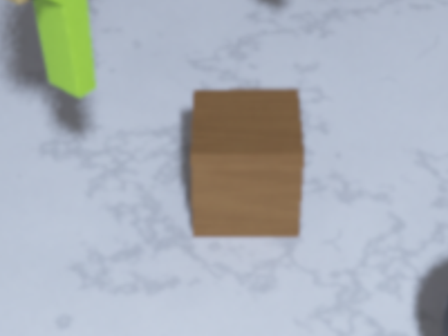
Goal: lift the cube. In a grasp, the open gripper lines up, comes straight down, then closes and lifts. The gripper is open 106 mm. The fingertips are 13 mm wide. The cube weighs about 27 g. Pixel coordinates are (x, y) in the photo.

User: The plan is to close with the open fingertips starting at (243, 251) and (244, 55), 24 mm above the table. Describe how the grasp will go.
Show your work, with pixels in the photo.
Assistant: Way in: clear.
The fingers overlap it by 11 mm from their tips.
Width at the pads: 35 mm
Once gripped, the pads press on it head-on.
Weight: about 27 g
Center of mass: (245, 162), 1 mm horizontally from the middle of where it's gripped
The pads can hold that.
Answer: It's held firmly, and lifts cleanly.
